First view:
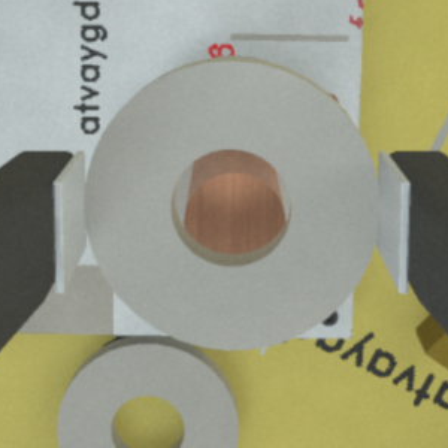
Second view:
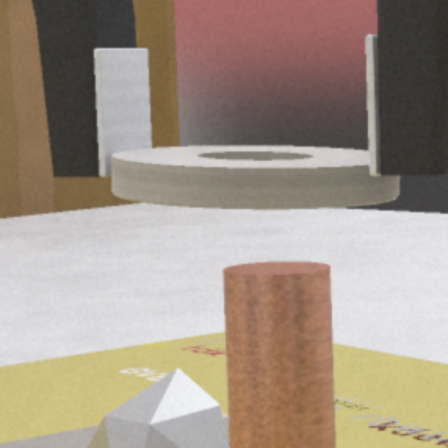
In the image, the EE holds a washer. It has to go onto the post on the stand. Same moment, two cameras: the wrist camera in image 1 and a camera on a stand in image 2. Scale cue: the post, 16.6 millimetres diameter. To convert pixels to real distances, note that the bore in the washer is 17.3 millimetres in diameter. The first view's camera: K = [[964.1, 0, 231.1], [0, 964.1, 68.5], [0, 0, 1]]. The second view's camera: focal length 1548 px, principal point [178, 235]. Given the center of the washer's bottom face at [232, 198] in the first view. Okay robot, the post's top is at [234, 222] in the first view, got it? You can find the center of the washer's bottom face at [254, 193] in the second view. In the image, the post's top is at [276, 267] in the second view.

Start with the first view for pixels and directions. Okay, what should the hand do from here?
Swing the washer's tail end 3 degrees to the right, pivoting on its leading end. Shift the washer 7.3 mm toward the bottom of the picture. Then guide it straight on.
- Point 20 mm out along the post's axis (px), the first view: [235, 262]
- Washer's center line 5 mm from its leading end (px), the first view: [231, 207]
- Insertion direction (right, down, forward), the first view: [0.00, -0.12, 0.99]
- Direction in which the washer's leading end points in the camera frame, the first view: [0.05, -0.12, 0.99]
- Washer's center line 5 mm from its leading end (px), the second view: [255, 160]
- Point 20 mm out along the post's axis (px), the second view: [272, 138]
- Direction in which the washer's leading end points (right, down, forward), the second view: [-0.01, 0.99, 0.13]
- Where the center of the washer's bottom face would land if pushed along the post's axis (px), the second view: [257, 274]
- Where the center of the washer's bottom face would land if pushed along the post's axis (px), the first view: [232, 179]
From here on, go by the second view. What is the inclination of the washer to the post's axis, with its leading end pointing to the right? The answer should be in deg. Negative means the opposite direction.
-3
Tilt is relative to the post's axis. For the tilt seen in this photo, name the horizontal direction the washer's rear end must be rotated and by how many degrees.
Left, 3°
